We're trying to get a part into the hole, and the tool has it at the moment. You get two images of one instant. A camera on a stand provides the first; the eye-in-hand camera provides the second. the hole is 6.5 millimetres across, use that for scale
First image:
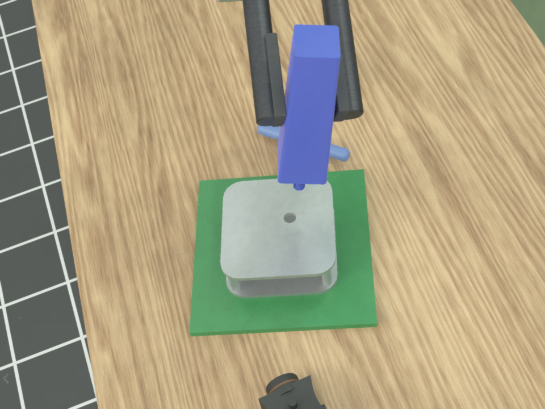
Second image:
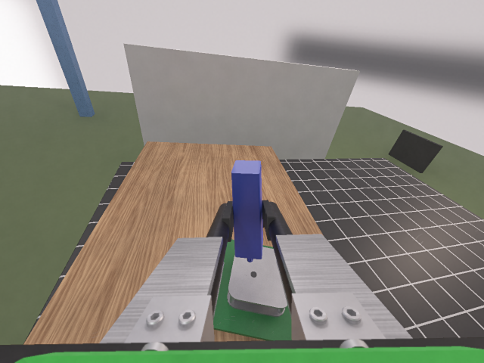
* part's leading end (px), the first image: [298, 186]
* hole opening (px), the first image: [289, 217]
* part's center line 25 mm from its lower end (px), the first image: [302, 155]
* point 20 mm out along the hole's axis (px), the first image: [286, 195]
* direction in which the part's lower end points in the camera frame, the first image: [-0.04, 0.56, 0.83]
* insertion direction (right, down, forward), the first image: [0.12, 0.58, 0.81]
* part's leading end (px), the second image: [250, 259]
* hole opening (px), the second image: [253, 274]
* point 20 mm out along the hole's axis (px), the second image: [256, 263]
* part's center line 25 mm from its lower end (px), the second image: [249, 241]
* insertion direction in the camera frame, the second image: [-0.11, 0.81, 0.58]
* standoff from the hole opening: 25.2 mm
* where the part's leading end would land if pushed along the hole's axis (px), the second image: [246, 274]
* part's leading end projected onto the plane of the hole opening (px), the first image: [303, 215]

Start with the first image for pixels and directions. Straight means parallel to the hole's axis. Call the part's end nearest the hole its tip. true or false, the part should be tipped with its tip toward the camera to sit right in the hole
true

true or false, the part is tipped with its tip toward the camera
false

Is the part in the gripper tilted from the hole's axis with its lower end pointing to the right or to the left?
left

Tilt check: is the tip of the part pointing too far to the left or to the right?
left
